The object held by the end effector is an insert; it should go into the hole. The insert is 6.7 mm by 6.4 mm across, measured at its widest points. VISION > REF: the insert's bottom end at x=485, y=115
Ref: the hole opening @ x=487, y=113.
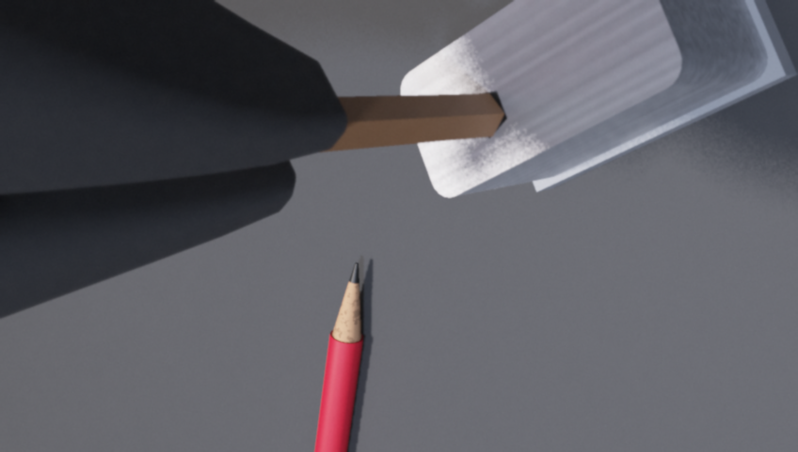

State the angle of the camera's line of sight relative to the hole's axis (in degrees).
38 degrees
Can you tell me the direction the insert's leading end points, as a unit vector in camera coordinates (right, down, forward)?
[0.63, -0.13, 0.77]
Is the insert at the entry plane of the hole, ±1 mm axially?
Yes
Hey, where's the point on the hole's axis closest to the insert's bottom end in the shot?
x=485, y=113
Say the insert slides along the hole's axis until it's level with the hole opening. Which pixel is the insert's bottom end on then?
x=486, y=115
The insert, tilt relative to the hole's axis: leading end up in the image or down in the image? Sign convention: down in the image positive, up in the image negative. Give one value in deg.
1
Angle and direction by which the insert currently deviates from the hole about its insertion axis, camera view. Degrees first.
17° counterclockwise
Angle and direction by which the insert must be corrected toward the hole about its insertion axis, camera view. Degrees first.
17° clockwise
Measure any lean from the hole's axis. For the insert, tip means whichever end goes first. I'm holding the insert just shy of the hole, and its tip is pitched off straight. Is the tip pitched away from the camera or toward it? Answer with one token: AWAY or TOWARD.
AWAY
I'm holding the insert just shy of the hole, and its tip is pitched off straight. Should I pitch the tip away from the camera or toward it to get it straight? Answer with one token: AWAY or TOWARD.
TOWARD
